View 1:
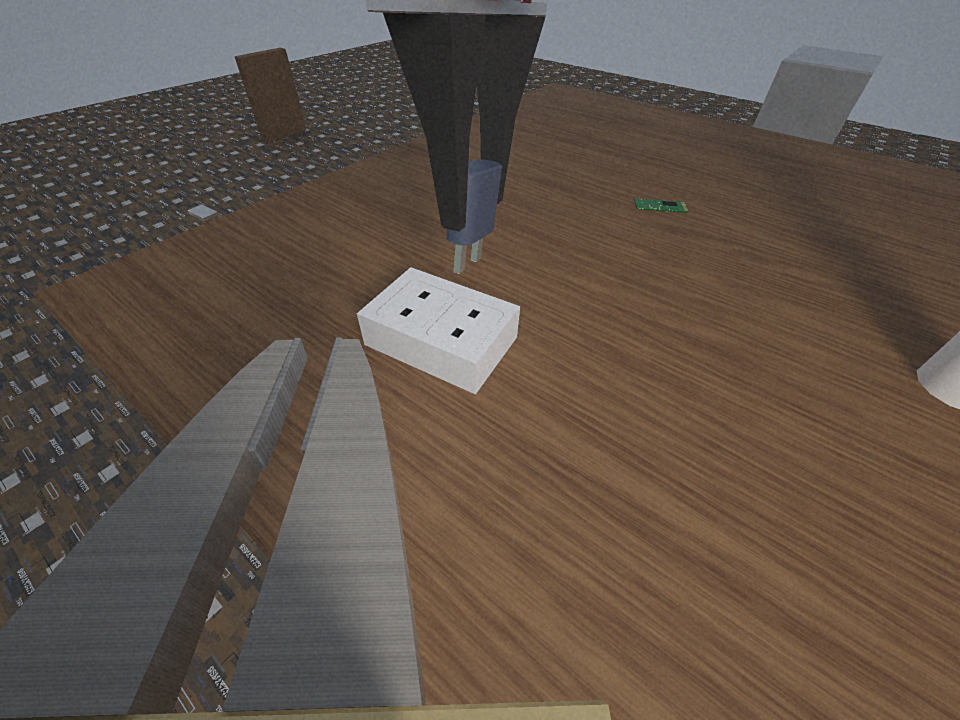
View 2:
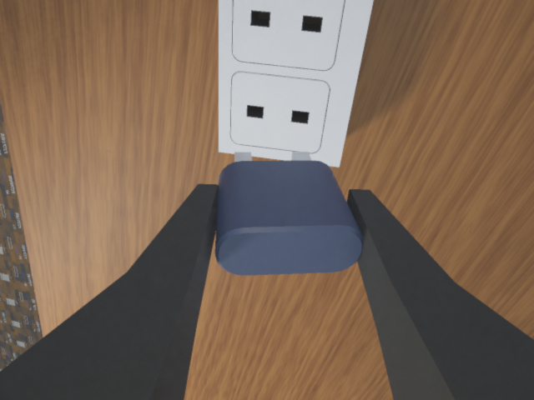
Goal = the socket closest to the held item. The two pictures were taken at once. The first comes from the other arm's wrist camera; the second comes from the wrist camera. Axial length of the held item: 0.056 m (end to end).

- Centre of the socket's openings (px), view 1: (465, 323)
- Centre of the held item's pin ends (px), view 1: (467, 265)
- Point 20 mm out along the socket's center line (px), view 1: (465, 299)
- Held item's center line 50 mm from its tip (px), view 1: (476, 178)
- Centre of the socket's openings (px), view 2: (277, 114)
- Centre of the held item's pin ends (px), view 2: (271, 155)
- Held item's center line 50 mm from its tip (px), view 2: (288, 238)
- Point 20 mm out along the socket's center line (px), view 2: (272, 130)
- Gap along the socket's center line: 44 mm
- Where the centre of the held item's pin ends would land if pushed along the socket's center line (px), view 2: (282, 115)
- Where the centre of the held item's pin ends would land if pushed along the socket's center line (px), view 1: (467, 320)

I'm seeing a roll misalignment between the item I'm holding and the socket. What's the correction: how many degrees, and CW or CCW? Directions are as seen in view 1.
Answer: 2° CW

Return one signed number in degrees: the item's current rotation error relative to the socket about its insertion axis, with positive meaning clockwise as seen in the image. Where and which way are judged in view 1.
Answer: -2

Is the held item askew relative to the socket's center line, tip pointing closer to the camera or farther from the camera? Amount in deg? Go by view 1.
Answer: Closer, 11°

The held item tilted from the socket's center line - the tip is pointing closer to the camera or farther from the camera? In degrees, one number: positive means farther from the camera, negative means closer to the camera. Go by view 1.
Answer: -11

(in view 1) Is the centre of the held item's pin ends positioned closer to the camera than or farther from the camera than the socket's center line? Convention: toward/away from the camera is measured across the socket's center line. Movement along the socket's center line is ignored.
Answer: Farther

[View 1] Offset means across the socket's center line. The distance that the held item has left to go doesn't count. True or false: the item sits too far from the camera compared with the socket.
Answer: True
